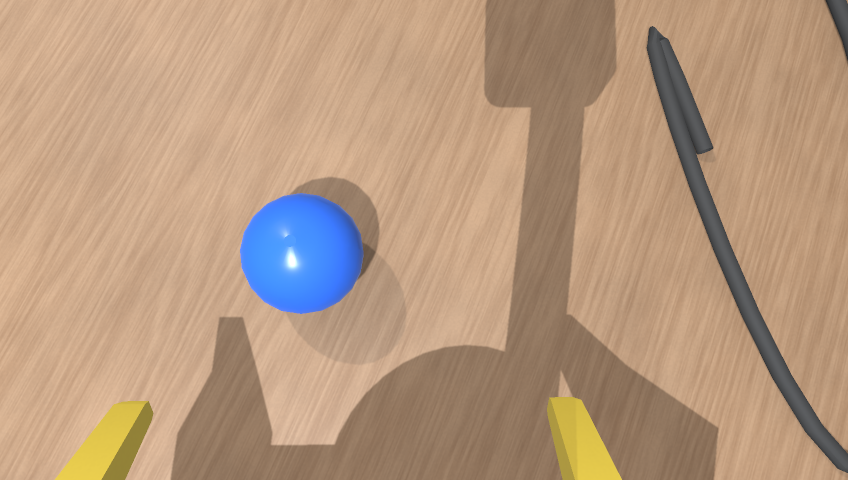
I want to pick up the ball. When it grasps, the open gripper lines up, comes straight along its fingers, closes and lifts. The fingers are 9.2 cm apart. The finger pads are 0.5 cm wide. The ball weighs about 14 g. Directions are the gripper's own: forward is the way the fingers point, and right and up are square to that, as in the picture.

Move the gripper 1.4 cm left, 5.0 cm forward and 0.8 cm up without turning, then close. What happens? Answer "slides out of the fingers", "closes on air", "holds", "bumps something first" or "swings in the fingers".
holds

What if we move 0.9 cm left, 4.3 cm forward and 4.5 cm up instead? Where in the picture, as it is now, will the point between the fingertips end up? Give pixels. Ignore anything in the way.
(319, 150)

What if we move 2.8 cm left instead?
(228, 406)
